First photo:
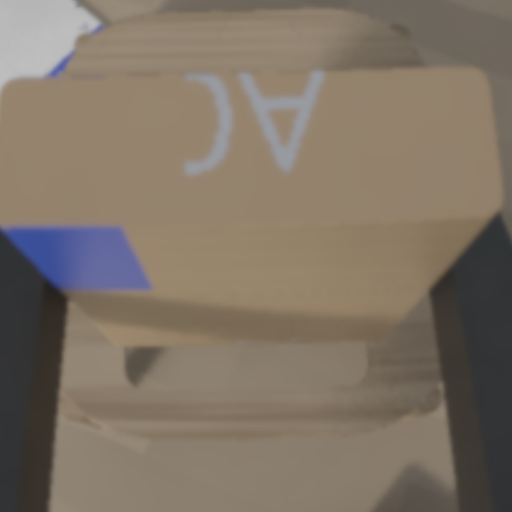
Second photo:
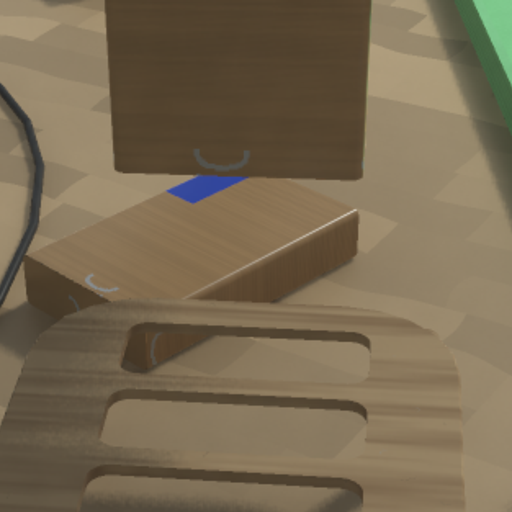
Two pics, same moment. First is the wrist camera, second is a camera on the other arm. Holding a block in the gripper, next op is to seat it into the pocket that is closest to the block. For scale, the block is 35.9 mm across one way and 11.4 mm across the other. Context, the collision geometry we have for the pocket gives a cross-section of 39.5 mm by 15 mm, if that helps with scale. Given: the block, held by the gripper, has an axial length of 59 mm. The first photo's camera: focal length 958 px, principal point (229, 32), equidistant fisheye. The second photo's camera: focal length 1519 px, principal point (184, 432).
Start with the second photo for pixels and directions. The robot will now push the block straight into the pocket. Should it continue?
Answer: Yes. It's lined up and straight, so guide it straight in.
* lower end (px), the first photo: (249, 301)
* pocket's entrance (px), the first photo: (246, 343)
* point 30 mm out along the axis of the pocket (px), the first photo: (244, 312)
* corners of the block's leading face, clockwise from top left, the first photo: (110, 260), (385, 253), (391, 339), (108, 346)
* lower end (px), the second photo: (240, 159)
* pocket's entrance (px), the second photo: (245, 352)
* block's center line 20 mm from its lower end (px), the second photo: (239, 27)
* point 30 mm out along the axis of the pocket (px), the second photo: (245, 182)
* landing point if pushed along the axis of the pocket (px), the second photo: (240, 354)
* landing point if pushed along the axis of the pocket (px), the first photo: (250, 338)
